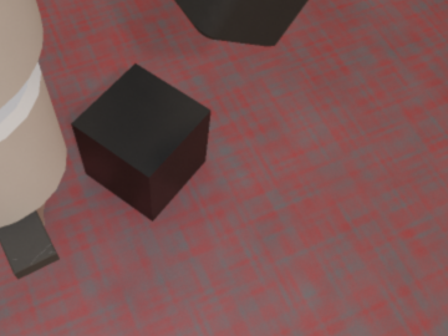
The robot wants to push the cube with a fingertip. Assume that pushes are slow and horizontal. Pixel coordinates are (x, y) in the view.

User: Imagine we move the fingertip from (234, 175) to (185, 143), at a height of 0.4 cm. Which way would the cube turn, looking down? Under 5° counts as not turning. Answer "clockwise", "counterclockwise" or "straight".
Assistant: counterclockwise
